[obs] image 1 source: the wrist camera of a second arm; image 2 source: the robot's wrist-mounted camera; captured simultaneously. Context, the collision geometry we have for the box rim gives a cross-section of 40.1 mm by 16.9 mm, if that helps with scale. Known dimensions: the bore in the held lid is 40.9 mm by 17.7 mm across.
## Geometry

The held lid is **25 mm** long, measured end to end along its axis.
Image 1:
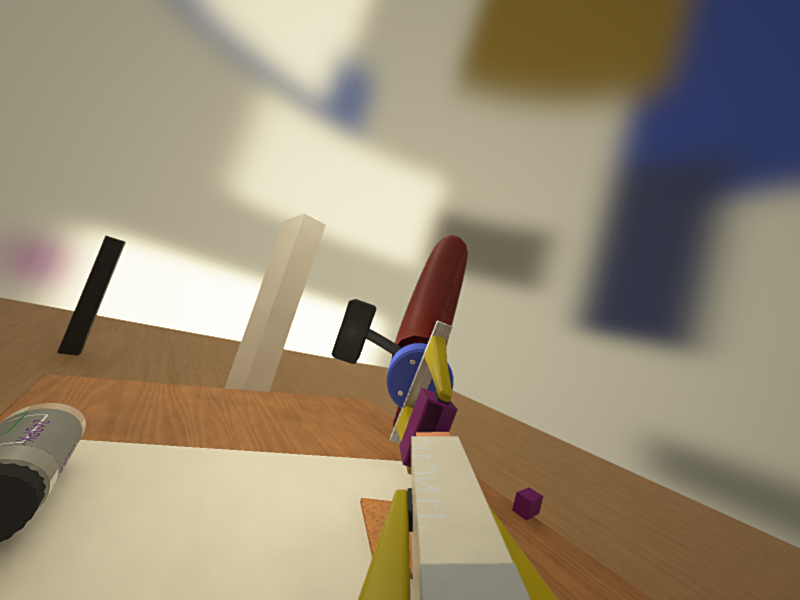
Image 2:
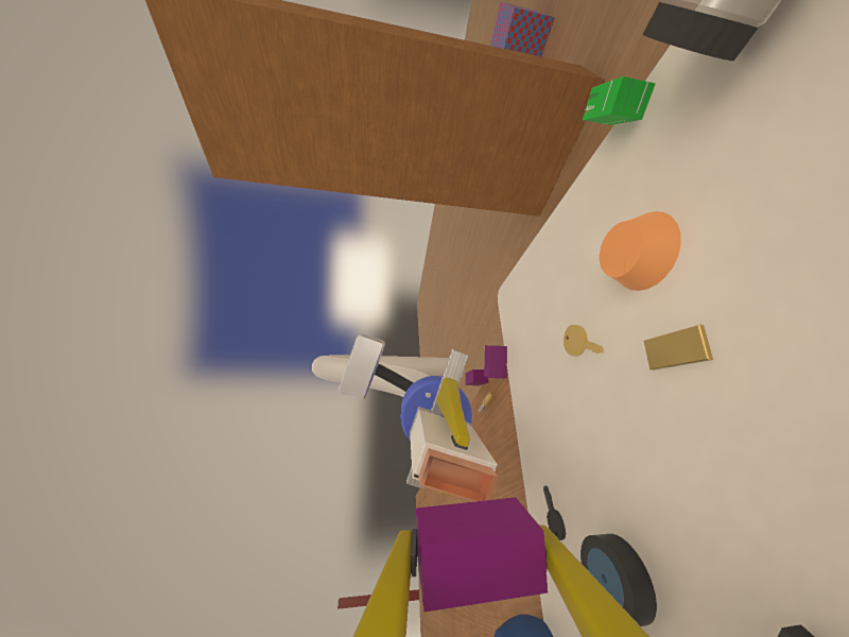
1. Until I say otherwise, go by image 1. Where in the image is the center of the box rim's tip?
(432, 471)
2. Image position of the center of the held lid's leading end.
(430, 436)
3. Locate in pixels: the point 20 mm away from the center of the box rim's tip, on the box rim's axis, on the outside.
(428, 451)
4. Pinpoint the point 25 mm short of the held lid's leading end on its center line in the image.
(423, 421)
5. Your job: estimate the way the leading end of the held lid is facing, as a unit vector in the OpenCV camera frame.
[0.11, -0.01, -0.99]
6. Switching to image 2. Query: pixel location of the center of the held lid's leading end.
(467, 527)
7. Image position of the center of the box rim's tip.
(458, 480)
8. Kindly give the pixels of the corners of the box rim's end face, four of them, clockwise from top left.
(429, 455), (497, 476), (487, 505), (419, 485)
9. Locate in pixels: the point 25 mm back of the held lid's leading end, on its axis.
(485, 569)
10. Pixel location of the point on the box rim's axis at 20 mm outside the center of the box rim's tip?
(466, 502)
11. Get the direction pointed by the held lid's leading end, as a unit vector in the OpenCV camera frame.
[-0.13, 0.08, 0.99]
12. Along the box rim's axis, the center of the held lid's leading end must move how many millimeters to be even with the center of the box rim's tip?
35.0 mm
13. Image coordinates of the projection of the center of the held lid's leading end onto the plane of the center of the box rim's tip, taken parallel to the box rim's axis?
(454, 484)
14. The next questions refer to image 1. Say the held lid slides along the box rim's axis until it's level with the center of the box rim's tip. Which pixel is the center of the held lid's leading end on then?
(437, 468)
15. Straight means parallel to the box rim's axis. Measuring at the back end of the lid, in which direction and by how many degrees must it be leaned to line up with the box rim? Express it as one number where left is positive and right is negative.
-5°
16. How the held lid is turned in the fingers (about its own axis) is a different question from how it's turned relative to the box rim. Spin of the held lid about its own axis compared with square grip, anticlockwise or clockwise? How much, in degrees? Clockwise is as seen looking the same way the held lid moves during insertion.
0°
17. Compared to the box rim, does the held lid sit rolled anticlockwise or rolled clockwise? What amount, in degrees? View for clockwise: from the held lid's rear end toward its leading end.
Anticlockwise, 21°
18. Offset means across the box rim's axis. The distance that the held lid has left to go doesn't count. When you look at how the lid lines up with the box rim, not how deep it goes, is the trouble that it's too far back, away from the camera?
No
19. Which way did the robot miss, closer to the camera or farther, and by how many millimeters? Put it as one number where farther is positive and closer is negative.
-1.1 mm
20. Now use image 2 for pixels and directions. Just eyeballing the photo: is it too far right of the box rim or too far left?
It's too far left.
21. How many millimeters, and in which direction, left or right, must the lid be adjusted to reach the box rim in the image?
3.0 mm, right
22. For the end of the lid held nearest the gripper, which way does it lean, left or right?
right
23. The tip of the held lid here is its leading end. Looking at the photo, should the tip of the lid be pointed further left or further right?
It should be pointed further right.
